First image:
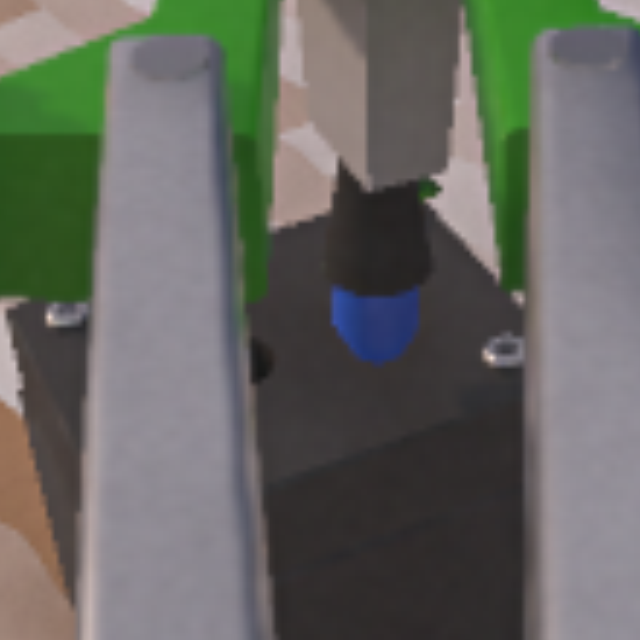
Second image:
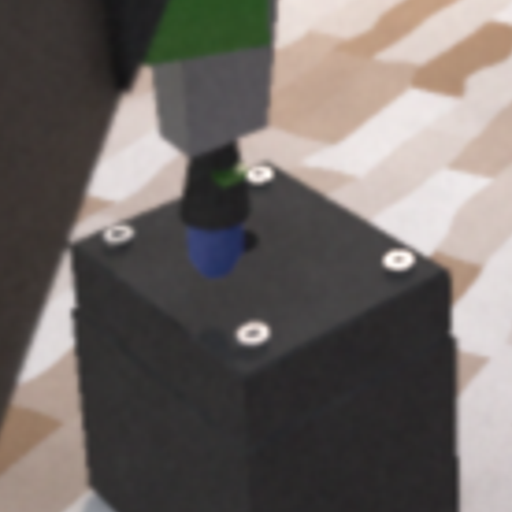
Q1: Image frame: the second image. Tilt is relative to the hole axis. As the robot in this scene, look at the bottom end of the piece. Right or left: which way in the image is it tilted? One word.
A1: left

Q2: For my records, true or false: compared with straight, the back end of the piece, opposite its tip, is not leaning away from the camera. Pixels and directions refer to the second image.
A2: True

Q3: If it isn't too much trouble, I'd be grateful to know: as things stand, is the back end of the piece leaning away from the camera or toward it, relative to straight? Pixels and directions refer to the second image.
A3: Toward

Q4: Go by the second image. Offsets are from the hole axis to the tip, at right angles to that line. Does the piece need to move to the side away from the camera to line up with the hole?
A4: Yes

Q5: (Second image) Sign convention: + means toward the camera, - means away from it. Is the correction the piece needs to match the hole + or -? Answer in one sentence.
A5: The correction is -.

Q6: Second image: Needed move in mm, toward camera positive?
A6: -14 mm

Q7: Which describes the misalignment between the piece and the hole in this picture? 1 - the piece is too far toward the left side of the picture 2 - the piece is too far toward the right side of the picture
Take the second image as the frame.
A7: 1
